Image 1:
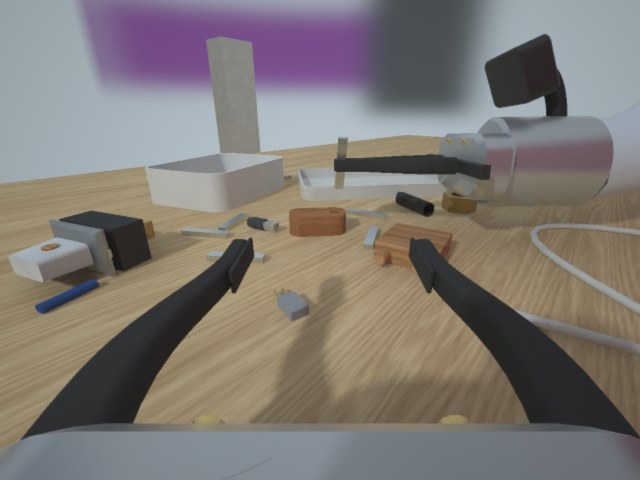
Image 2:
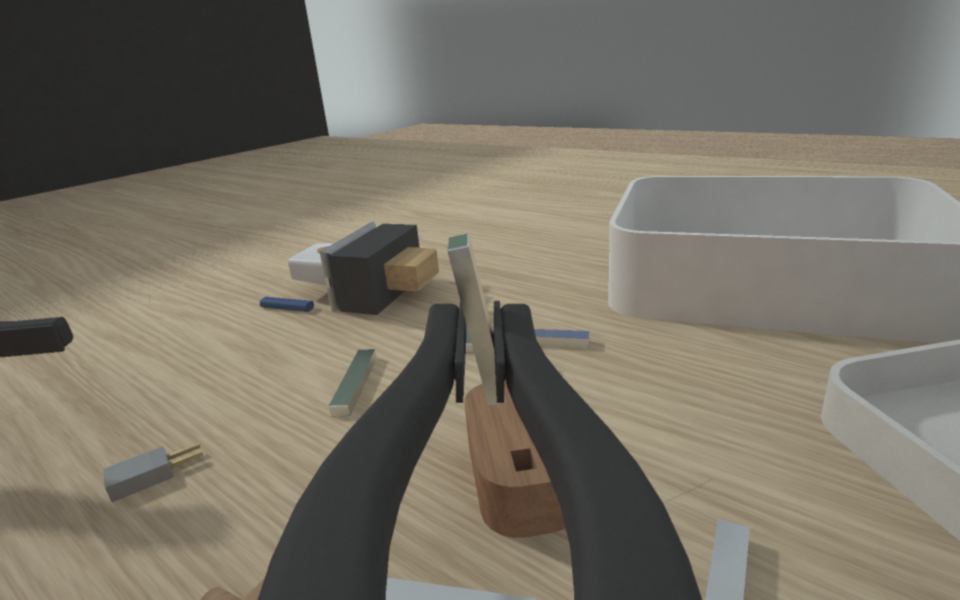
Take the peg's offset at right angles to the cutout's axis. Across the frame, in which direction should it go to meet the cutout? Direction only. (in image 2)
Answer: right
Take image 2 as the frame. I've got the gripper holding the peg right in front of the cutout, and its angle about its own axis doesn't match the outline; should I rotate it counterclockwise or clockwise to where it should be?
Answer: Rotate it 8° counterclockwise.
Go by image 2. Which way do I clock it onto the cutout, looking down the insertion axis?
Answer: Counterclockwise
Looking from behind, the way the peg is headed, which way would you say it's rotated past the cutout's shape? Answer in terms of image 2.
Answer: Clockwise.
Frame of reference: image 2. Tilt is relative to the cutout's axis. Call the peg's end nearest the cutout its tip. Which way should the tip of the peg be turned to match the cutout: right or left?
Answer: Left
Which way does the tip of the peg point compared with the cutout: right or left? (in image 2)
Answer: Right
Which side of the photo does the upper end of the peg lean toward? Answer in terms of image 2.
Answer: The left.
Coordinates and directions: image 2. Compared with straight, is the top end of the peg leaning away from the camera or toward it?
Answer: Toward
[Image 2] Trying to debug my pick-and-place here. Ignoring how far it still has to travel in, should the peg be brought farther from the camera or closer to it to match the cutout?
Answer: Farther
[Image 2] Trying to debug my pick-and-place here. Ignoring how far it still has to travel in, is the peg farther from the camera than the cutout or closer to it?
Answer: Closer
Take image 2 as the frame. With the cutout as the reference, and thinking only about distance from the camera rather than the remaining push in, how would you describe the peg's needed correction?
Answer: Further from the camera
